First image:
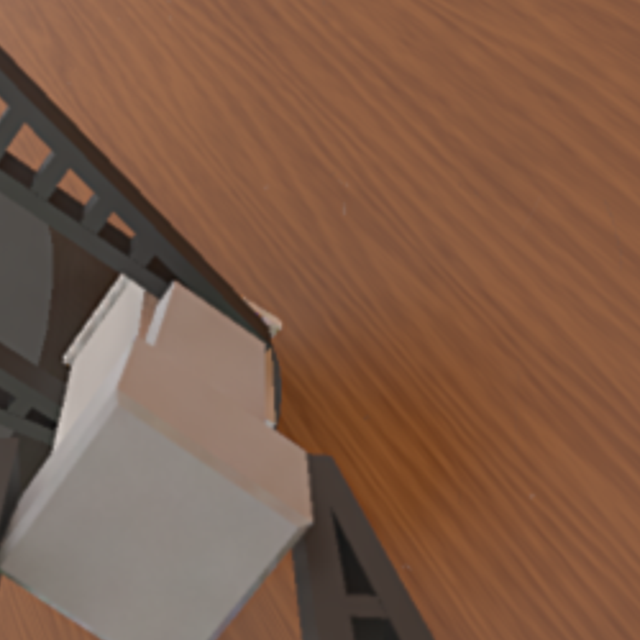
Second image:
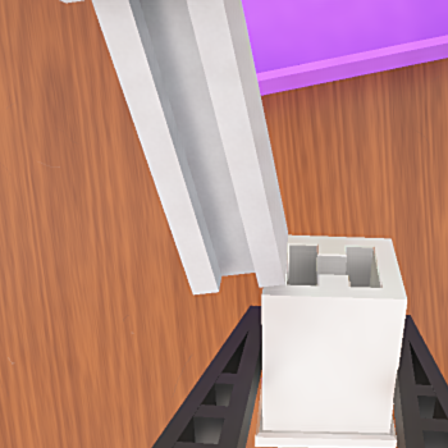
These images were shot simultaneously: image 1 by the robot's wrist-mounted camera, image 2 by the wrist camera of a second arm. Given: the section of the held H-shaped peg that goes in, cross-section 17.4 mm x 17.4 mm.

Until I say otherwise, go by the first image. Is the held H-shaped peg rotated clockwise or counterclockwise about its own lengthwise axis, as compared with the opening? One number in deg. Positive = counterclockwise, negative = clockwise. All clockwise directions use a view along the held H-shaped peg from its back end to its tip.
-1
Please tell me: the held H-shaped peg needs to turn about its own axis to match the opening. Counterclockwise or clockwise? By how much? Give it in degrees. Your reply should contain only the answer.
counterclockwise, 1 deg
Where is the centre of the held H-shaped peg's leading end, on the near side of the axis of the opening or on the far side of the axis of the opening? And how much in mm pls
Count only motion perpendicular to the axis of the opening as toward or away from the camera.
near side, 18.9 mm
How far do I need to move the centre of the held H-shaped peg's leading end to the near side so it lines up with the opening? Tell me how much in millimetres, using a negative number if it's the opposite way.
-18.9
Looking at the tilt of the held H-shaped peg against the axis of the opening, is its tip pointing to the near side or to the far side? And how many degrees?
far side, 13 deg
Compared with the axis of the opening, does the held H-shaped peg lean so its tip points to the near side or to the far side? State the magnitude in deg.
far side, 13 deg
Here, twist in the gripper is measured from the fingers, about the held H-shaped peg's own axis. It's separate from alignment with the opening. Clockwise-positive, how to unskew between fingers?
-32°
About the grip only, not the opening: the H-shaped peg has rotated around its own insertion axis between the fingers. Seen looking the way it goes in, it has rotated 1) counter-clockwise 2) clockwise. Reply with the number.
2
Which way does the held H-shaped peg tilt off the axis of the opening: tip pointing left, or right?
right
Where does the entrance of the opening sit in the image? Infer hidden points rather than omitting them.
x=161, y=441
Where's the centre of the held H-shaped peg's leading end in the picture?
x=188, y=355
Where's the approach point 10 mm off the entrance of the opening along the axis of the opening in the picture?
x=158, y=474
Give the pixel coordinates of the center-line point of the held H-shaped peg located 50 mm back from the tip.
x=164, y=464
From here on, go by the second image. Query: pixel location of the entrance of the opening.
x=332, y=264
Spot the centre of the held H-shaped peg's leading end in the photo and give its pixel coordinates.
x=243, y=262
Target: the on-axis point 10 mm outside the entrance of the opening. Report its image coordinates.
x=335, y=219
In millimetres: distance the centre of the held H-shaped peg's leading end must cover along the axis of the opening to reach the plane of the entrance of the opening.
3.0 mm
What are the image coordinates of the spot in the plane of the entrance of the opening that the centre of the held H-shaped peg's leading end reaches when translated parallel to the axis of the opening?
x=243, y=275
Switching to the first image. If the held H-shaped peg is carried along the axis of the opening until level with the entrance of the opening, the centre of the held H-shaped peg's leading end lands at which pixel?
x=189, y=346
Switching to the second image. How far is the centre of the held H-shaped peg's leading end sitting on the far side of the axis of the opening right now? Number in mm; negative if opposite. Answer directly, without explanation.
-6.0
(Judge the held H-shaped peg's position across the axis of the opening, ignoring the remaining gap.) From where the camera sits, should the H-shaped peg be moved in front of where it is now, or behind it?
behind
